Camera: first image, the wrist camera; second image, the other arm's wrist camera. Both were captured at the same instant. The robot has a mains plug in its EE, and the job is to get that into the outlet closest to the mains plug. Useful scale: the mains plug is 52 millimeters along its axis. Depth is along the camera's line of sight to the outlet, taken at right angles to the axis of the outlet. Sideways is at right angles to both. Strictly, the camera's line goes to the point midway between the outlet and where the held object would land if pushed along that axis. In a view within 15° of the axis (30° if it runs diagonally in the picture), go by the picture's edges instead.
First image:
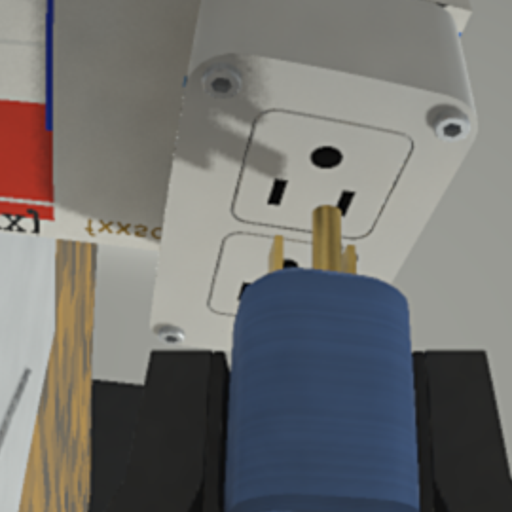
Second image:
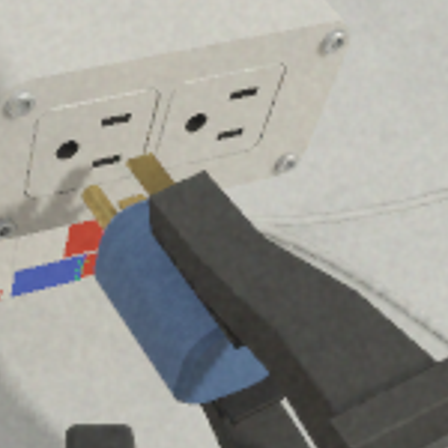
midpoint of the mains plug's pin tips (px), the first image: (318, 231)
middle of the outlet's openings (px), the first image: (317, 179)
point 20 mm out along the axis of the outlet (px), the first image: (318, 267)
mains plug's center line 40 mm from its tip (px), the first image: (318, 455)
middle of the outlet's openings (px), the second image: (91, 145)
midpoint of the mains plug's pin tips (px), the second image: (113, 184)
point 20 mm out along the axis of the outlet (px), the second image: (129, 206)
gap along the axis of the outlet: 0.013 m
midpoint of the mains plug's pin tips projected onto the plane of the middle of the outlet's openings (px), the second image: (89, 146)
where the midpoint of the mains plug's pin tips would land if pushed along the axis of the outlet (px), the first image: (318, 178)
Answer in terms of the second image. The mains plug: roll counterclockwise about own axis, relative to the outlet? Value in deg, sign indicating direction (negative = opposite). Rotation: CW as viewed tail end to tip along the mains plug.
+2
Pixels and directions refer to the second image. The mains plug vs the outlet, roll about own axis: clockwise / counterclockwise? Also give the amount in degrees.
counterclockwise, 2°
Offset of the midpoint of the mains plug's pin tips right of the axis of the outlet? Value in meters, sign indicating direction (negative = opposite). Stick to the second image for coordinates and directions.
0.000
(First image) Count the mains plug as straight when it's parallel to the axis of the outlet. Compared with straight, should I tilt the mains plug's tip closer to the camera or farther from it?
Farther from the camera.
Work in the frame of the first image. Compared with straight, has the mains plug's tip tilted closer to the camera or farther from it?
Closer to the camera.
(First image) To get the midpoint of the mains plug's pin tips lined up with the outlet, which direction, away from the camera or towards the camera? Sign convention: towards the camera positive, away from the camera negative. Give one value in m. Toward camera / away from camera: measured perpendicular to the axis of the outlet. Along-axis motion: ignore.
0.000
